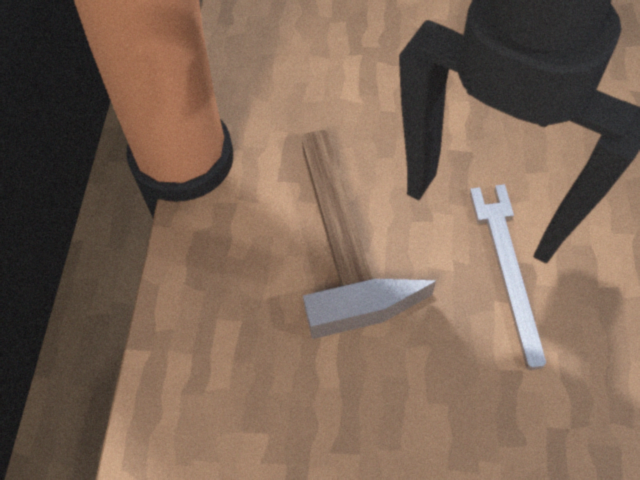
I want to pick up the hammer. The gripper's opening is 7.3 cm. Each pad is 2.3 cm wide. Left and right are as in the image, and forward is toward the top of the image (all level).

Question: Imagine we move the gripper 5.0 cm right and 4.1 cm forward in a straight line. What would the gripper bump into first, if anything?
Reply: Nothing
